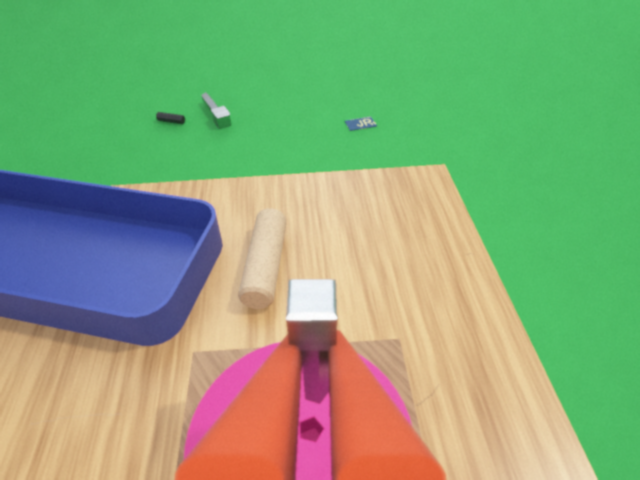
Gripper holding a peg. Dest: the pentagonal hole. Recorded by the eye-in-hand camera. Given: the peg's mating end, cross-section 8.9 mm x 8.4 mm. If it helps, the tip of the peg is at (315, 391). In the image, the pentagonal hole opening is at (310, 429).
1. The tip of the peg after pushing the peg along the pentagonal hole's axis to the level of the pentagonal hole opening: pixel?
(316, 418)
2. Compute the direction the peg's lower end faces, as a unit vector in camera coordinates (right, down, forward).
[0.01, 0.70, 0.71]
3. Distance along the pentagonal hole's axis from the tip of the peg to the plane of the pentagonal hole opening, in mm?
22.2 mm
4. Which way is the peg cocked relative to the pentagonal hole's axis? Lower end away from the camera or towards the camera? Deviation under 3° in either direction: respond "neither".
neither
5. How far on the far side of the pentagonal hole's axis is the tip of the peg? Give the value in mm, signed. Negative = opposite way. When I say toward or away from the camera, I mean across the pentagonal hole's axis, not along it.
4.0
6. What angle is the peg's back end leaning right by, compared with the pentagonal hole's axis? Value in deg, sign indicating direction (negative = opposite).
0
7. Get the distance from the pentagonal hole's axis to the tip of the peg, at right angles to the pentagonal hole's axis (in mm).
4.6 mm
